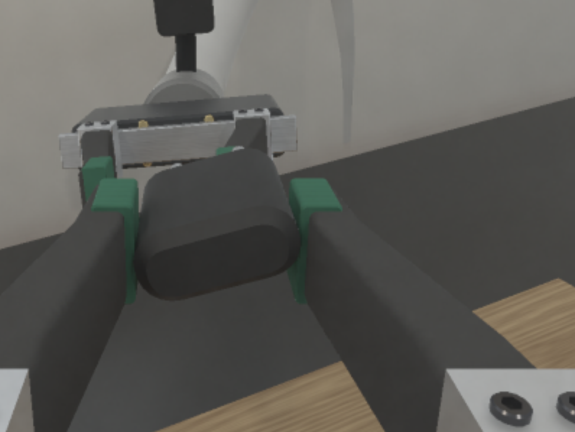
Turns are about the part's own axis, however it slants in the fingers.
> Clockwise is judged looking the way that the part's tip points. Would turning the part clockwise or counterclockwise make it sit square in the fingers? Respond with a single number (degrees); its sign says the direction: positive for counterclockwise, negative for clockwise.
-17
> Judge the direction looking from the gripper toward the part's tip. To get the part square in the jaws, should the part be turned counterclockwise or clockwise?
Clockwise
